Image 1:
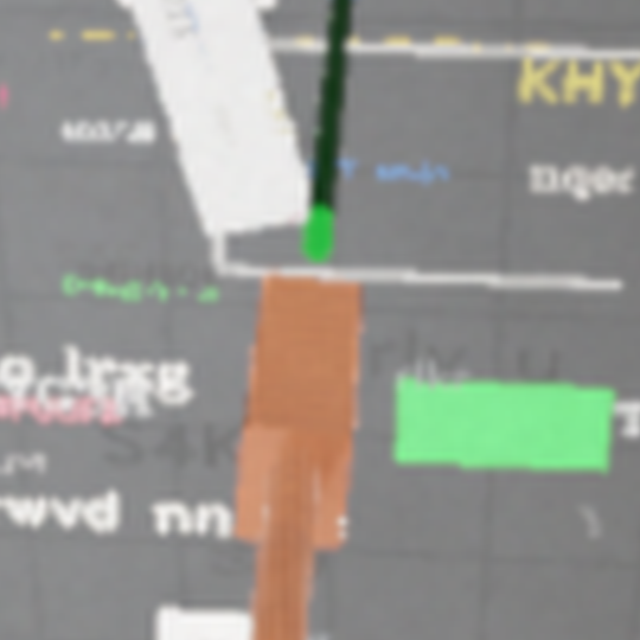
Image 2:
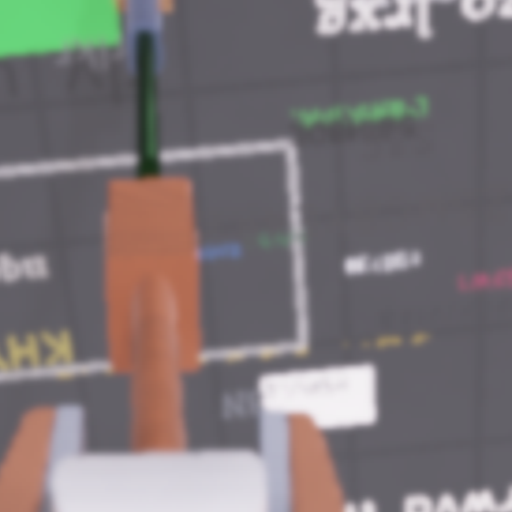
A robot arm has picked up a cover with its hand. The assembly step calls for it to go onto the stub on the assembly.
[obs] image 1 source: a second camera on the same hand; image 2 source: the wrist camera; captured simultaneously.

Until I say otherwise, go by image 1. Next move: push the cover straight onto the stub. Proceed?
Yes. It's lined up and straight, so guide it straight on.
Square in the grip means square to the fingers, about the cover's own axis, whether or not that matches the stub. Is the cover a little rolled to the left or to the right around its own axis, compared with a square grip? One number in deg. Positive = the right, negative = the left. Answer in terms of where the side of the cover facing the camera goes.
0
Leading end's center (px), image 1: (308, 329)
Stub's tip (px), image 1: (318, 234)
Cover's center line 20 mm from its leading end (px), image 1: (293, 474)
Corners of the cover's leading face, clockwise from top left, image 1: (264, 269), (363, 280), (351, 387), (255, 376)
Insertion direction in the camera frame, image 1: [0.09, -0.51, 0.85]
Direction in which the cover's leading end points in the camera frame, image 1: [0.09, -0.52, 0.85]
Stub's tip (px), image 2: (149, 182)
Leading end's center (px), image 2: (150, 232)
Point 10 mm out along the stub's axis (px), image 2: (150, 213)
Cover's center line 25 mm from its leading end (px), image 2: (154, 329)
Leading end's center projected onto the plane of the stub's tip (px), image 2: (149, 183)
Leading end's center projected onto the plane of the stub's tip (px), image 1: (318, 233)
